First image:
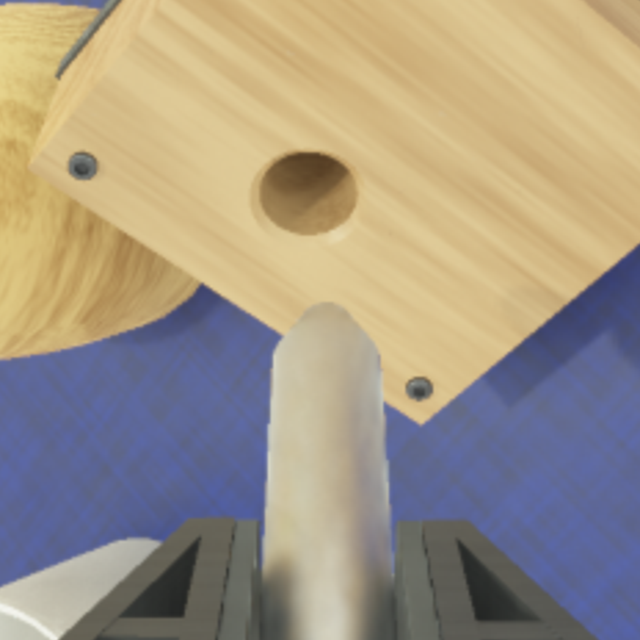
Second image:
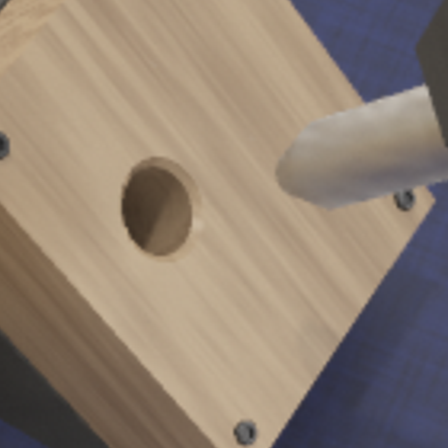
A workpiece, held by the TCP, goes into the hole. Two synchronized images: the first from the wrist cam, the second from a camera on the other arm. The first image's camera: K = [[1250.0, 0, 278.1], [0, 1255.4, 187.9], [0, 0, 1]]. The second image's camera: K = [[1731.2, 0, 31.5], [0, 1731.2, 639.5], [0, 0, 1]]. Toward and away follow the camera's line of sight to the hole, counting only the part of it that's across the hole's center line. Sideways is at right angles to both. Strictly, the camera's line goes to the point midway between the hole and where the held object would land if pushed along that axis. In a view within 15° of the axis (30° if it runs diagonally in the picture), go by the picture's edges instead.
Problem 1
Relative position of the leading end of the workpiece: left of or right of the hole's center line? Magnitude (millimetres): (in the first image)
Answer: Right, 2.4 mm
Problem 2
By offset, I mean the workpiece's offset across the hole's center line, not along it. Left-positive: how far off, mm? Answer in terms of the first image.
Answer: -2.4 mm
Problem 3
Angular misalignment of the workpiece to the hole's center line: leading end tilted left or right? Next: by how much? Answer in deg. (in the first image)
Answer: 0°
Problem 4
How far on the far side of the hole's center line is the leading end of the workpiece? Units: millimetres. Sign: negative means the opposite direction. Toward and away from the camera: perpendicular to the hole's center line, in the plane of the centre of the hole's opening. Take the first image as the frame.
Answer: -0.6
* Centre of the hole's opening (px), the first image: [308, 199]
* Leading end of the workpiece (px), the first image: [326, 322]
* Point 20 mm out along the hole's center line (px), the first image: [306, 289]
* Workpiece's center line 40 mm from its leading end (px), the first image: [328, 600]
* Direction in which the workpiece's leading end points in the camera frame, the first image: [0.03, -0.54, 0.84]
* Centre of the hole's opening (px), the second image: [162, 210]
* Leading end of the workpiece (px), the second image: [291, 174]
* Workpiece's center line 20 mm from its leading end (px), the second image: [393, 145]
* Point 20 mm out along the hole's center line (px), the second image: [246, 185]
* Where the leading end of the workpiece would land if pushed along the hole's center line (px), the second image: [174, 208]
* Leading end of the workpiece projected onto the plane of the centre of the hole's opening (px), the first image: [325, 196]
